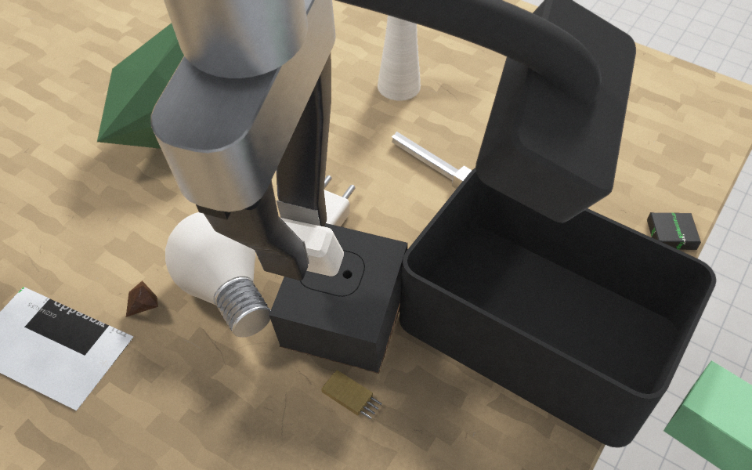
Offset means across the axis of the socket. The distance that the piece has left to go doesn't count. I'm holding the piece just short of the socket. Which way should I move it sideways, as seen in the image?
Right.
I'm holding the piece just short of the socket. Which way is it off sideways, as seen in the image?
Left.
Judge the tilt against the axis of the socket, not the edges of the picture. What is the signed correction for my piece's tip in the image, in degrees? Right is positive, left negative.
-9°
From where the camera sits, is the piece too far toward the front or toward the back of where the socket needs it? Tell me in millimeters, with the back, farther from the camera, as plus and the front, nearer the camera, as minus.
-9 mm
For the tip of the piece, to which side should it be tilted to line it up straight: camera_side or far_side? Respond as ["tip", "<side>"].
["tip", "camera_side"]
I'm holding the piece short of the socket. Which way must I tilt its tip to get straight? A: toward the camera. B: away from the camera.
A
